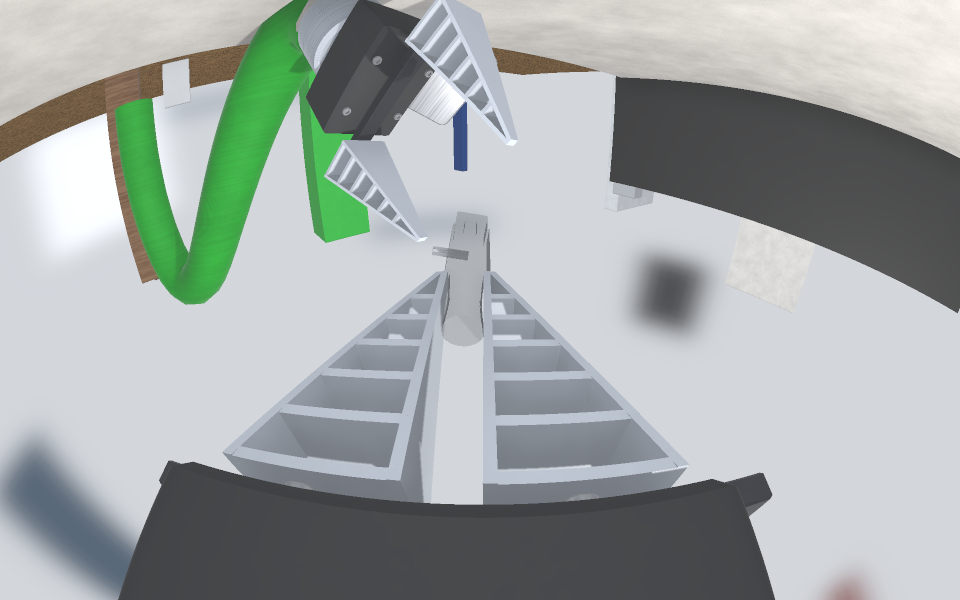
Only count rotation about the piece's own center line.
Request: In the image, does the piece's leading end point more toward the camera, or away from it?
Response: away

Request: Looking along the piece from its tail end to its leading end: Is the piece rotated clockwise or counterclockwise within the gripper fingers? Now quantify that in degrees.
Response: 10° clockwise

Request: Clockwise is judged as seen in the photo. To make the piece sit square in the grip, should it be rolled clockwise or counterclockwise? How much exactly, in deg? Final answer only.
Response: 10° counterclockwise

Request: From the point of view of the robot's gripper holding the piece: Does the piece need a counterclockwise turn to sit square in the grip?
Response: yes
